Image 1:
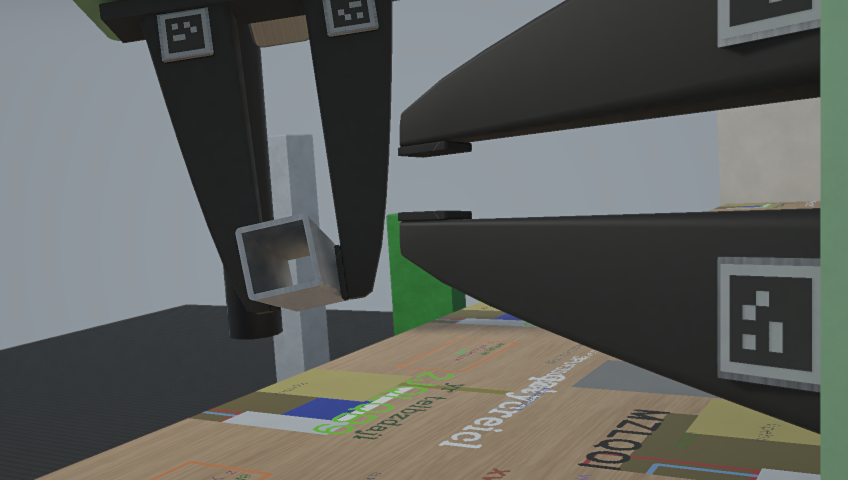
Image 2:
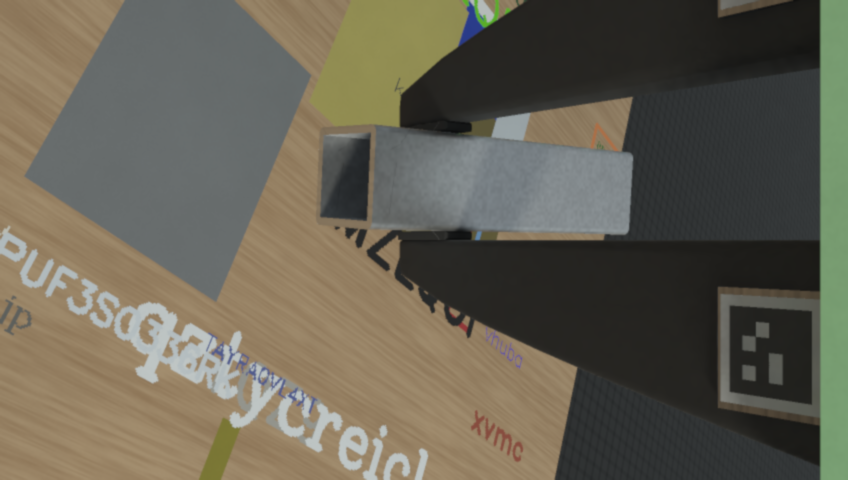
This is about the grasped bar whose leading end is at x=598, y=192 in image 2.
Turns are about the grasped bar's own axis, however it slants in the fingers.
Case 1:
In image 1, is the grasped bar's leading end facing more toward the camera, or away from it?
toward

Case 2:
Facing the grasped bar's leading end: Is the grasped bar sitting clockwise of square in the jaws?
no

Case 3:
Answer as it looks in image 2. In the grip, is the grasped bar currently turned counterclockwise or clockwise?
clockwise

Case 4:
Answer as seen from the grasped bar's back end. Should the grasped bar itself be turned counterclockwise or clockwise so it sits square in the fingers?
counterclockwise

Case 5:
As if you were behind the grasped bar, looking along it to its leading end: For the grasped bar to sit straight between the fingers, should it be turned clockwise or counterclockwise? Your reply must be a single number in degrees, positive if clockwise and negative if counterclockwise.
-4
